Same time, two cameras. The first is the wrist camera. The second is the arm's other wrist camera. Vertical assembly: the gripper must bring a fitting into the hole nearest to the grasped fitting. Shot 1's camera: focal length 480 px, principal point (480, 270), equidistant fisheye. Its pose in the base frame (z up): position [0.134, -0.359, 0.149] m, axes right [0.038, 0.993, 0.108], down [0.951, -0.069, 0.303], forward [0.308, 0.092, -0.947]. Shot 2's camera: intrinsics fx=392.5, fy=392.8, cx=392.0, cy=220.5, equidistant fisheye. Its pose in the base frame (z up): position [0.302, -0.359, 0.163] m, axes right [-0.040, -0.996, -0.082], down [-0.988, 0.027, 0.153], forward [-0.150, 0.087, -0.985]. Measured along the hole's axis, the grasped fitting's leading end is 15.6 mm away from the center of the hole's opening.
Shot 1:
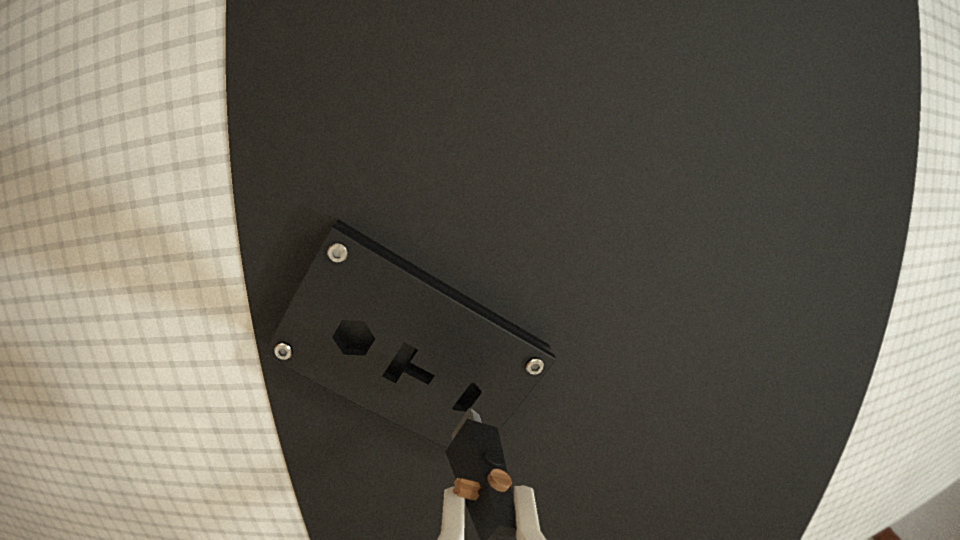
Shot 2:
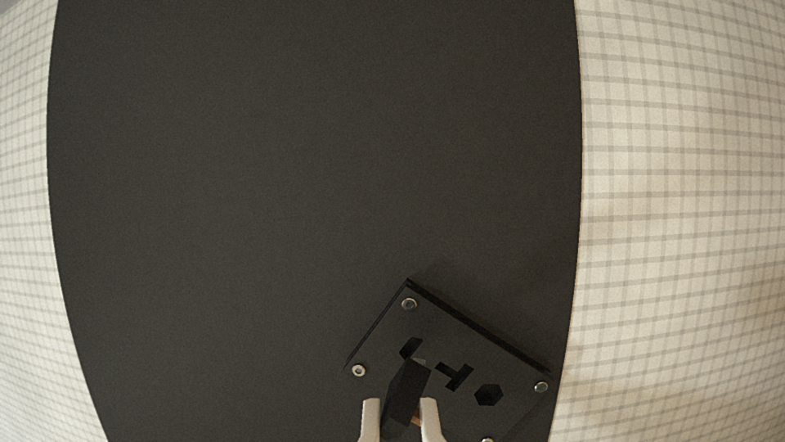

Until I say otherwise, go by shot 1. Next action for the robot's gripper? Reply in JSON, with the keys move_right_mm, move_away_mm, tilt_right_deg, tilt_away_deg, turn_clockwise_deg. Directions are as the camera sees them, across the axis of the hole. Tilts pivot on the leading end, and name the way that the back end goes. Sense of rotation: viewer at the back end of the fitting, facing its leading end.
{"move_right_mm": 1.8, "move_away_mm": 1.4, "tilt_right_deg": -5, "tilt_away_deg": -5, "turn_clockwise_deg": 5}
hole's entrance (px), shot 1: (468, 398)
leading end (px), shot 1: (466, 423)
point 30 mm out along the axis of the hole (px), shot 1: (477, 454)
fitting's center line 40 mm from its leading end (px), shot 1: (496, 523)
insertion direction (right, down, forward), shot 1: [-0.11, -0.30, 0.95]
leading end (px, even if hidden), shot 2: (413, 368)
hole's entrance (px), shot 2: (409, 348)
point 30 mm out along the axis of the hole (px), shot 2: (406, 385)
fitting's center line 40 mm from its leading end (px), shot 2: (394, 423)
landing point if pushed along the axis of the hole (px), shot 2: (414, 350)
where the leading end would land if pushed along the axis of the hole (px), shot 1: (462, 396)

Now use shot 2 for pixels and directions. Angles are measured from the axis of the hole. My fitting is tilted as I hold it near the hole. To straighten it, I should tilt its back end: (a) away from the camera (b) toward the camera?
a

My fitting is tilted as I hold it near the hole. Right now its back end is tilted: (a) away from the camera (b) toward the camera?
b
